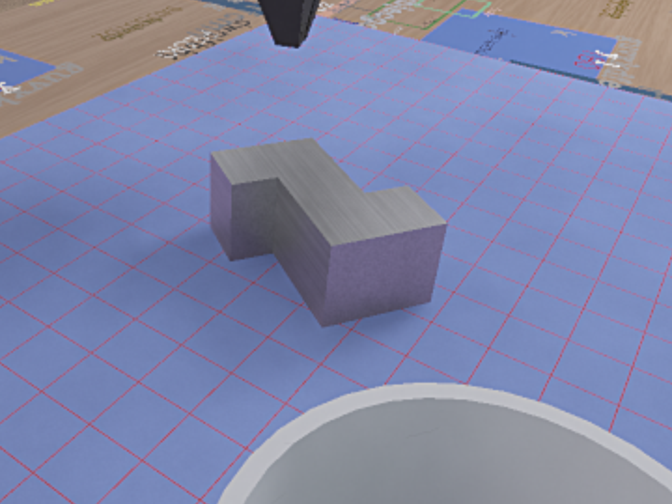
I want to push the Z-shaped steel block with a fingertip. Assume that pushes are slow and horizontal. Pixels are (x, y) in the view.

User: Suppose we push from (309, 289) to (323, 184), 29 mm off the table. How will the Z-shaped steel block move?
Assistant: It slides, and turns counterclockwise by about 20° (seen from above).
